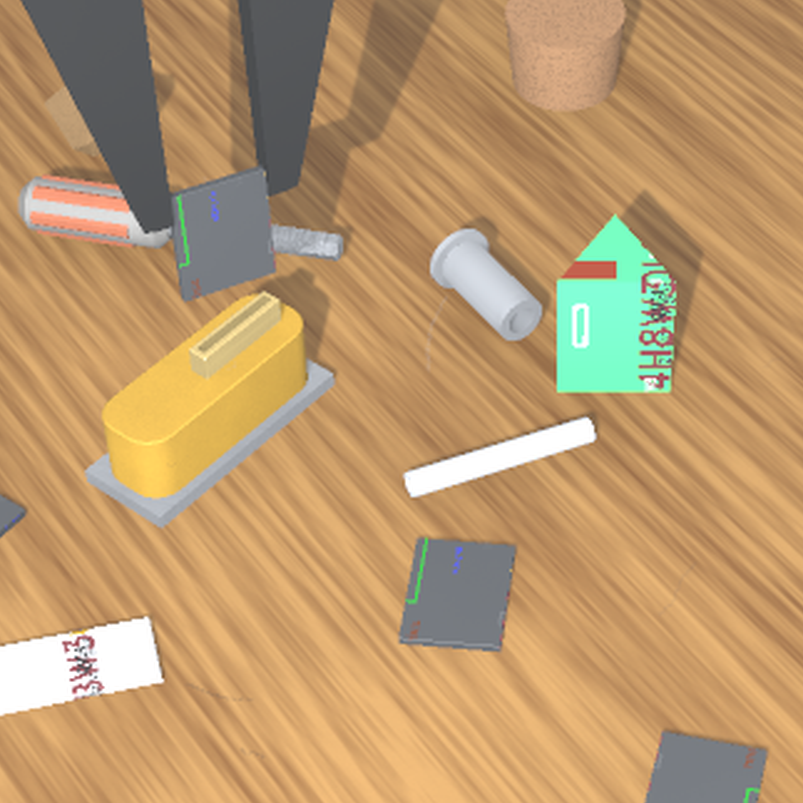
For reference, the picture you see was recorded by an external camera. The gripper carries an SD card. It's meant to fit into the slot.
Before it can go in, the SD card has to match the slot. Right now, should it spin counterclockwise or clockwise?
counterclockwise

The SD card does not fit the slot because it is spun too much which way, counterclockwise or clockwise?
clockwise
